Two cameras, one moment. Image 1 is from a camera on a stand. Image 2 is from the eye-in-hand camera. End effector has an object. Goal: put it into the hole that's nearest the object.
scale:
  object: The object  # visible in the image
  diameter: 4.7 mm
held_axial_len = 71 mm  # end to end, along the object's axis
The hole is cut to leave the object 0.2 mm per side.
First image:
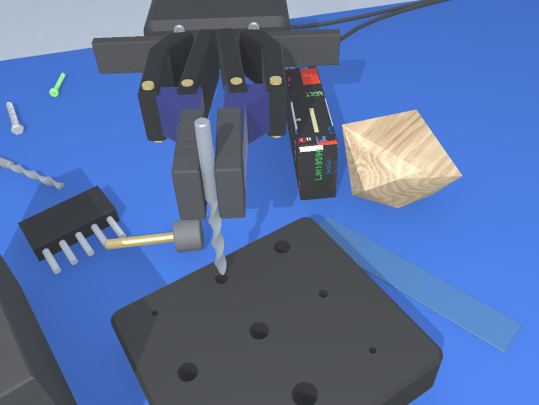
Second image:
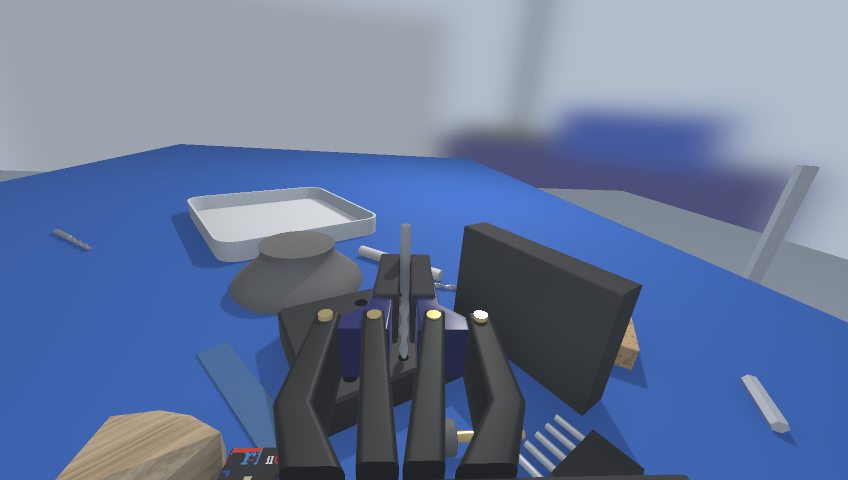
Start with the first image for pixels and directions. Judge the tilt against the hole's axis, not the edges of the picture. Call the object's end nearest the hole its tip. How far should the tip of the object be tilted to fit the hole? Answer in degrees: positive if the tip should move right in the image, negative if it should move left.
+2°
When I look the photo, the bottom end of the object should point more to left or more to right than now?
right
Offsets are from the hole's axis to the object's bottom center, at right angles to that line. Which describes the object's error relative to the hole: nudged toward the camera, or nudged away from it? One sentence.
It's nudged away from the camera.
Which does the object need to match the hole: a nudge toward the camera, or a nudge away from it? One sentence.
It needs a nudge toward the camera.
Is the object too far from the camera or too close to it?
Too far from the camera, by 2 mm.
